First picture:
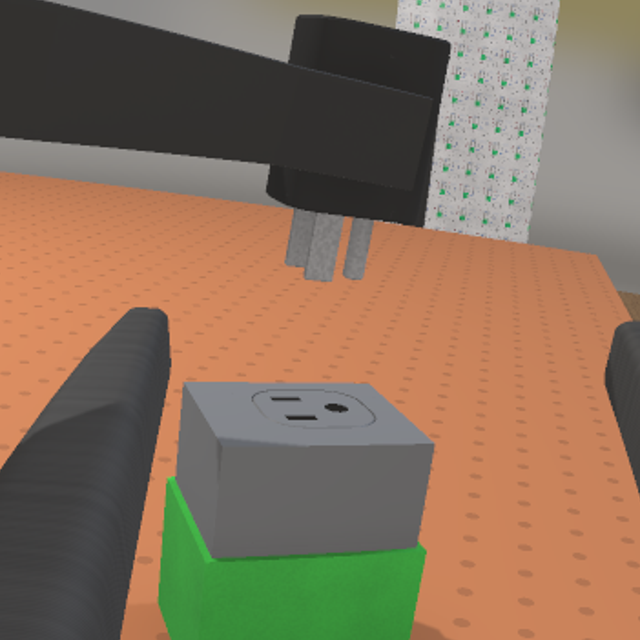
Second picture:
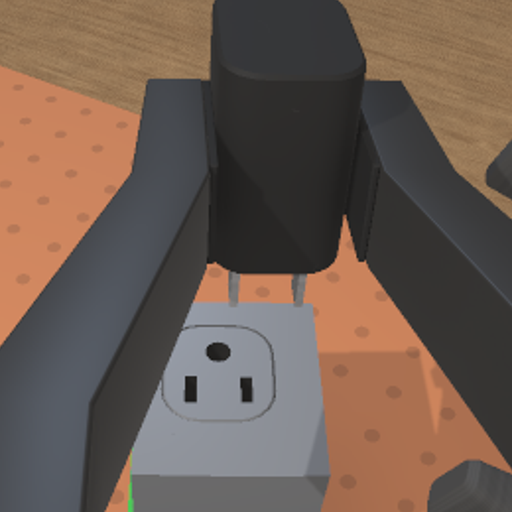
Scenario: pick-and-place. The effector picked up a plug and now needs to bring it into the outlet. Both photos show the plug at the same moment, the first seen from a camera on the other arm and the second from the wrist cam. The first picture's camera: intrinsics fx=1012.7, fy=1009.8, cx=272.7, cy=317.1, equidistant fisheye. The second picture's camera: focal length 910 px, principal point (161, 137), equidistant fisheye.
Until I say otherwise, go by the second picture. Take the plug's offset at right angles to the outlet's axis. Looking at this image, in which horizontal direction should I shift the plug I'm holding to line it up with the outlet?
To the left.

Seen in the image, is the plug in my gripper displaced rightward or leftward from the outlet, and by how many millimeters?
Rightward, 7.7 mm

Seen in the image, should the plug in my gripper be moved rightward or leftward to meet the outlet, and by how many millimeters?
Leftward, 7.7 mm

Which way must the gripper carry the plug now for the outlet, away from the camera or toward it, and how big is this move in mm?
Away from the camera, 2.4 mm.

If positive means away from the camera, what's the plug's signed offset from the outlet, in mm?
-2.4 mm

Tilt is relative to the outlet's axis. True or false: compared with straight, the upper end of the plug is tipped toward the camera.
False
